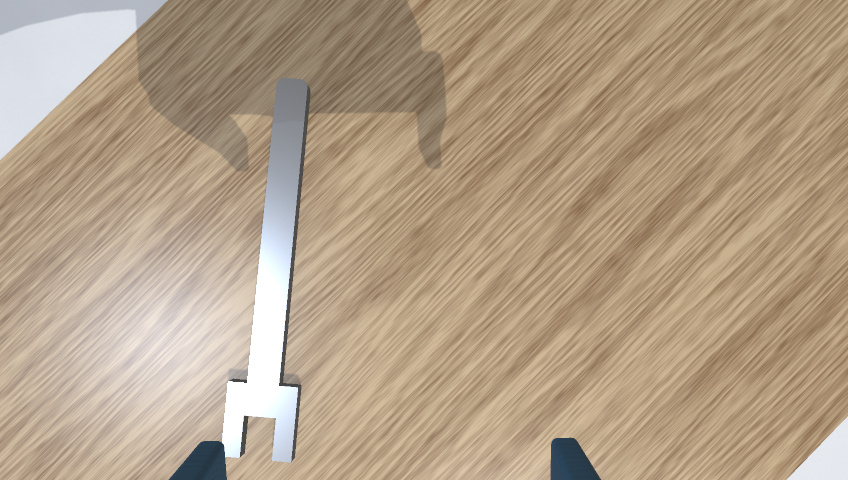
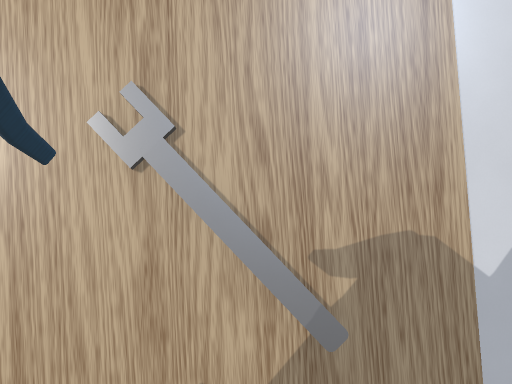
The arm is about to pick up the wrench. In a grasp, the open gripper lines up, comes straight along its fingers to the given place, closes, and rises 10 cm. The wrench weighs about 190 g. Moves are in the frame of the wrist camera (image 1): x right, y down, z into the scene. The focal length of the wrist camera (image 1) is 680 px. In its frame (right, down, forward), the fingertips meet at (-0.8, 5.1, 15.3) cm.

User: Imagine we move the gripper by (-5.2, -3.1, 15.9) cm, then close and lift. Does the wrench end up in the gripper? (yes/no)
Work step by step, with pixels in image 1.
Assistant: Open fingertips: (212, 284) and (371, 282)
Their height above the table: 0.6 cm
Way in: clear.
The fingers overlap it by 0.4 cm from their tips.
Width at the pads: 1.5 cm
Once gripped, the pads press on it head-on.
Weight: about 190 g
Center of mass: (274, 283)
The pads can hold that.
Answer: yes

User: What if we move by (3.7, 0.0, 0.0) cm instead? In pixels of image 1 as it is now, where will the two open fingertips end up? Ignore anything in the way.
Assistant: (390, 467) and (715, 464)

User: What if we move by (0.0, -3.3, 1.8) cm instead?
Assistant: (246, 313) and (537, 310)

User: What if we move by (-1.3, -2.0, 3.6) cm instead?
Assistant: (215, 351) and (478, 348)
